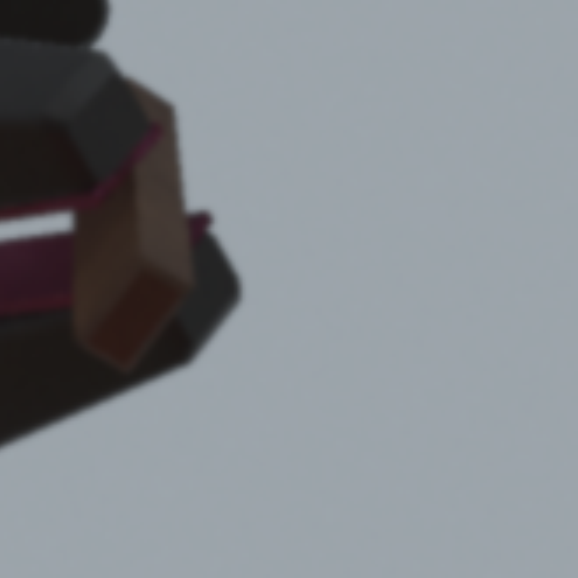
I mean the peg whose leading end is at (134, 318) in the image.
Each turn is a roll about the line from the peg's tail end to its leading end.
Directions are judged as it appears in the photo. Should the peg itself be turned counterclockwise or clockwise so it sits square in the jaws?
clockwise
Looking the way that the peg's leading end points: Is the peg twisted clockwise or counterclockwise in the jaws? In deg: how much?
27 deg clockwise
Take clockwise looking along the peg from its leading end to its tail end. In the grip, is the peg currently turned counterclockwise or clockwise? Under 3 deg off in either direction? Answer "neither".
counterclockwise
